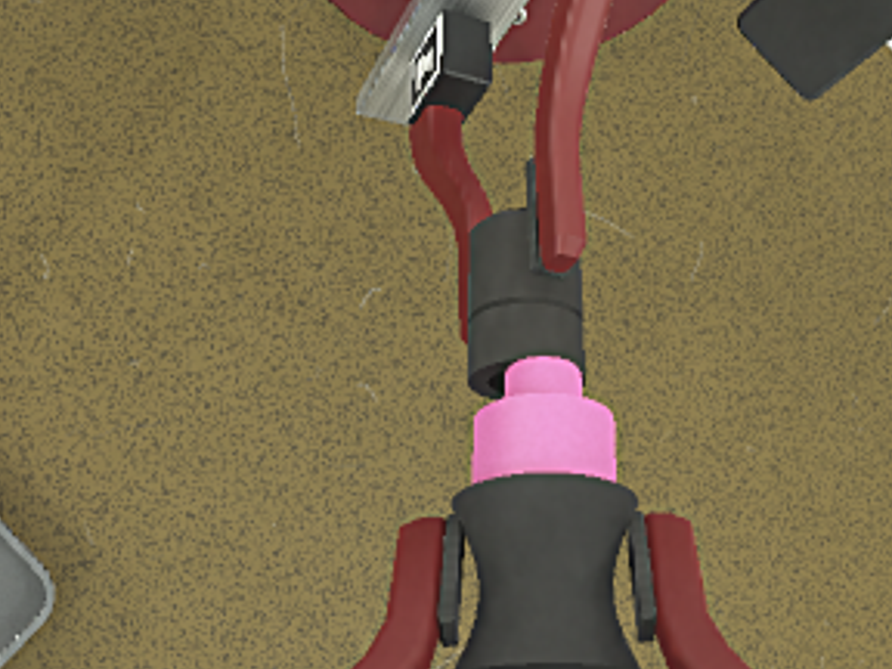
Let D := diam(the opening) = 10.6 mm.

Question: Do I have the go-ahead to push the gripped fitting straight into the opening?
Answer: No. Tilt the gripped fitting's rear end 4 deg further from the camera, pivoting on its tip. Shift the gripped fitting 2.2 mm to the left and 4.4 mm further from the camera. Then guide it straight in.
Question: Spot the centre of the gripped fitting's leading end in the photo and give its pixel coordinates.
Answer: [542, 373]
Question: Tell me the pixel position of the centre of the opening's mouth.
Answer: [526, 382]
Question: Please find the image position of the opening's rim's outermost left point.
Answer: [488, 383]
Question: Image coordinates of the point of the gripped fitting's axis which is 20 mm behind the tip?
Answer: [545, 514]
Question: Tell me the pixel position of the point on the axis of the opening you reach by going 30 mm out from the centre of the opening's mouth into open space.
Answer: [530, 596]
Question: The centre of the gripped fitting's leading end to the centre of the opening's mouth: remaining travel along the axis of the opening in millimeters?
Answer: 0.5 mm
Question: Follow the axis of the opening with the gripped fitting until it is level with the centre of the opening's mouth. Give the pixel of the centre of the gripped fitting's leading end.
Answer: [542, 369]
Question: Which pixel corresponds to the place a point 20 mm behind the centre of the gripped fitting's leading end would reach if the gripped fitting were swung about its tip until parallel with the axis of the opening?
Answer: [545, 517]
